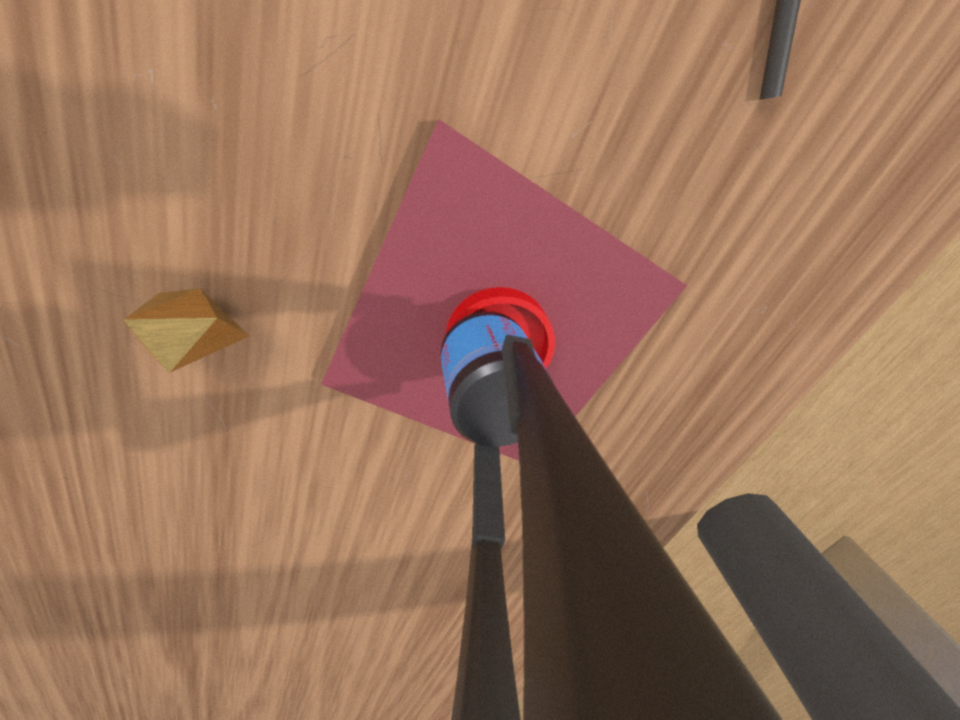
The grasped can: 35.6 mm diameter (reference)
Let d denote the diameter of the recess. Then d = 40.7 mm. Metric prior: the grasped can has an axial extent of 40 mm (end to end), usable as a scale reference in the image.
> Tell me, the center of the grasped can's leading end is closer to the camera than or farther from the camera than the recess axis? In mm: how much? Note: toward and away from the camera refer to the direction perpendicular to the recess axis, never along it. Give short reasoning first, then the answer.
Leading end at [483, 349], recess at [500, 348]
Gap along the axis ≈ 1.8 mm
Pushed straight in, it lands at [482, 346]
Its miss has a component of 5.5 px closer to the camera
Scale that way ≈ 2.09 px/mm
Offset = 5.5 / 2.09 = 2.6 mm
Answer: Closer, 2.6 mm
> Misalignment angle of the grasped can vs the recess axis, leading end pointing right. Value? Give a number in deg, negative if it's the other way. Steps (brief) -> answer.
Leading end at [483, 349]
30 mm back along its center line: [498, 391]
If it were straight, that would be at [490, 390]
The difference has a component of 8.4 px right
At about 2.9 px/mm, that's 8.4 / 2.9 = 2.9 mm
Its tail end leans asin(2.9 / 30) = 6° that way, so its leading end points left
Answer: -6
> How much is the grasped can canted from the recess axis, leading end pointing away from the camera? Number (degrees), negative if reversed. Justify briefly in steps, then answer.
Leading end at [483, 349]
30 mm back along its center line: [498, 391]
If it were straight, that would be at [490, 390]
The difference has a component of 3.0 px farther from the camera
At about 2.38 px/mm, that's 3.0 / 2.38 = 1.3 mm
Its tail end leans asin(1.3 / 30) = 2° that way, so its leading end points closer to the camera
Answer: -2
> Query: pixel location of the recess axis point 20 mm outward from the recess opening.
[506, 374]
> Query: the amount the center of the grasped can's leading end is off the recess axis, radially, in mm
7.6 mm
